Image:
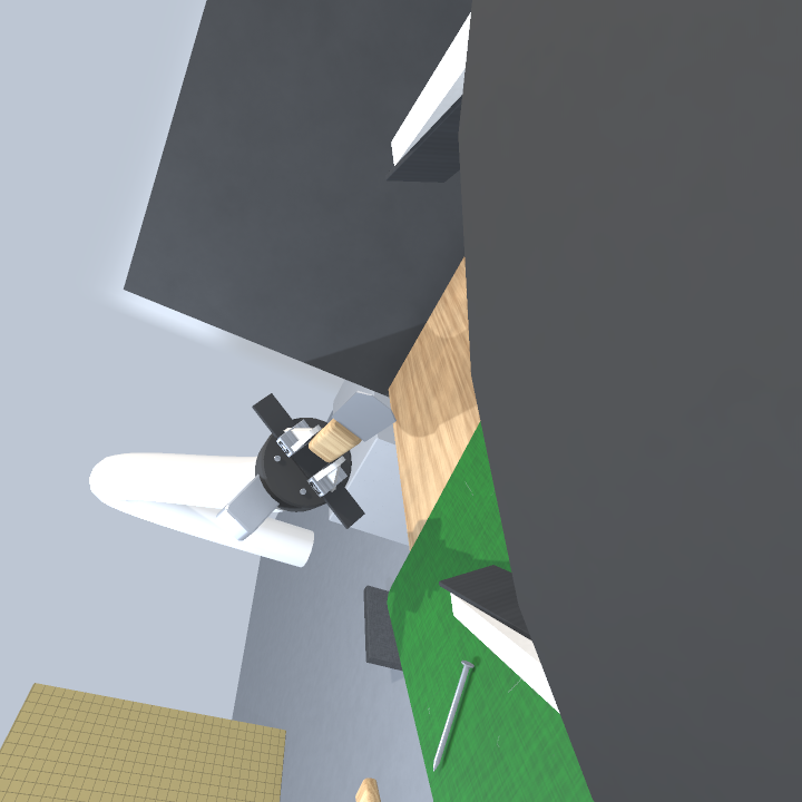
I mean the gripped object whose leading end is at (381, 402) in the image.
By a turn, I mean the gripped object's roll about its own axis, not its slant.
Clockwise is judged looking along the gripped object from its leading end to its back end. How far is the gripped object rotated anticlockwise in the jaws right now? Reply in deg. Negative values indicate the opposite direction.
16
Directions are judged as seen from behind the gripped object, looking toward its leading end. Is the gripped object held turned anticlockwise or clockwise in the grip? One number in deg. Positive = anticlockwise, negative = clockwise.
-16
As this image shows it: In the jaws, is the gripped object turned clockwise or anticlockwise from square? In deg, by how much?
anticlockwise, 16°
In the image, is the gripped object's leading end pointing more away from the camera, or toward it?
toward
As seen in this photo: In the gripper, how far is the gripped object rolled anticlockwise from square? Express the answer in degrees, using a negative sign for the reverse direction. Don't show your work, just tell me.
16
